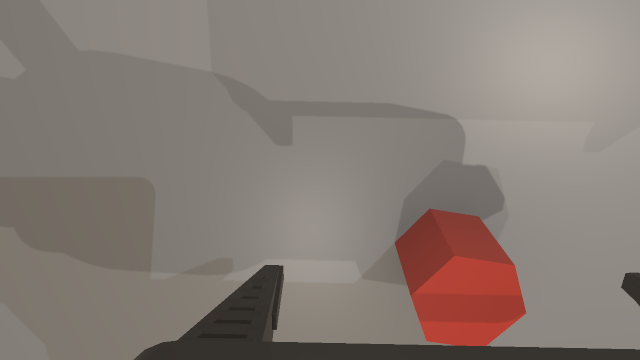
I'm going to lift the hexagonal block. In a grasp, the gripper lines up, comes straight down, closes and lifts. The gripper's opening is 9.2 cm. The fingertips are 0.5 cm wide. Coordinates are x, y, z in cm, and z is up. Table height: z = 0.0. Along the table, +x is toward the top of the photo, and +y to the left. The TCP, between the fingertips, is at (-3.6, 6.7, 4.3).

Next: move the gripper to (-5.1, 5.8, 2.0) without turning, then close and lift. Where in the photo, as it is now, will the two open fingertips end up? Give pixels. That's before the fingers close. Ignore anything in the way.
(317, 273) and (595, 279)

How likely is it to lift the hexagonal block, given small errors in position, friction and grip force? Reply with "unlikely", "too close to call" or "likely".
likely

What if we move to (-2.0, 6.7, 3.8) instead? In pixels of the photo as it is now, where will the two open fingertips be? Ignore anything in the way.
(283, 210) and (626, 218)

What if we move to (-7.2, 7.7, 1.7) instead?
(265, 316) and (524, 322)
